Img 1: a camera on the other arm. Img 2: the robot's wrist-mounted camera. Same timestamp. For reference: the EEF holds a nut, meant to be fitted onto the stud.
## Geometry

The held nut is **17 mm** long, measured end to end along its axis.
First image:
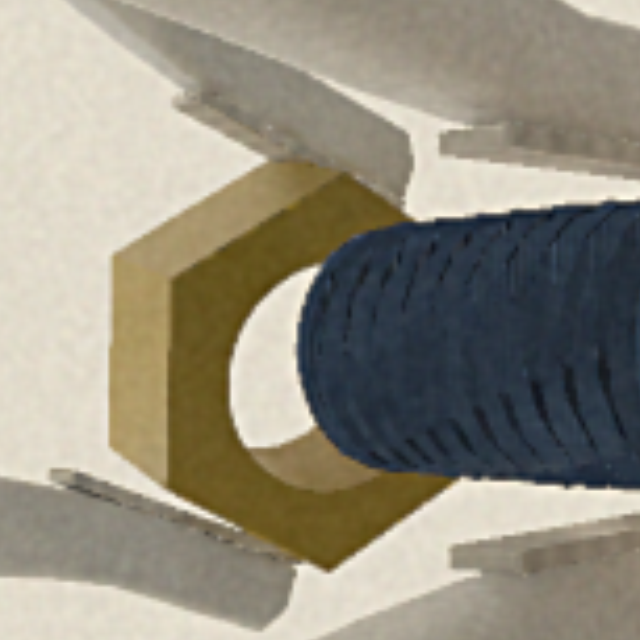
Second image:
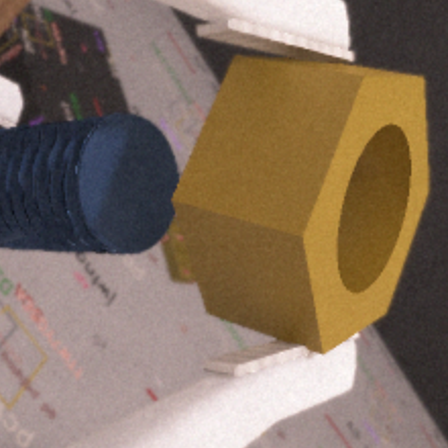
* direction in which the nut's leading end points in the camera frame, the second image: [-0.86, -0.21, 0.46]

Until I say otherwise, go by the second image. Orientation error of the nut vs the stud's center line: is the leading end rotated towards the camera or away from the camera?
towards

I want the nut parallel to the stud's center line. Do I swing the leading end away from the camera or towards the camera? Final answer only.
away
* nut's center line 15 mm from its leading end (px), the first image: [271, 348]

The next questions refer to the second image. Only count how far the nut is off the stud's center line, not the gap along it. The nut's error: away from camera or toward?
Away from the camera.
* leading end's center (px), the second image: [258, 180]

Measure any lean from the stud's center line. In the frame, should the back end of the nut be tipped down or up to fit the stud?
up
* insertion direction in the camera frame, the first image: [0.74, 0.00, -0.67]
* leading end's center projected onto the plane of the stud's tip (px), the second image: [168, 183]
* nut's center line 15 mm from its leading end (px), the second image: [362, 205]
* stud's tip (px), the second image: [135, 183]
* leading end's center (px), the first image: [336, 378]
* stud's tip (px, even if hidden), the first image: [391, 348]
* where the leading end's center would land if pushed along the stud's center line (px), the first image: [451, 378]
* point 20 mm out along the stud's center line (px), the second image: [251, 179]

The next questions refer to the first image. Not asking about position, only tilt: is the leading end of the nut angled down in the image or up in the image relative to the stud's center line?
down
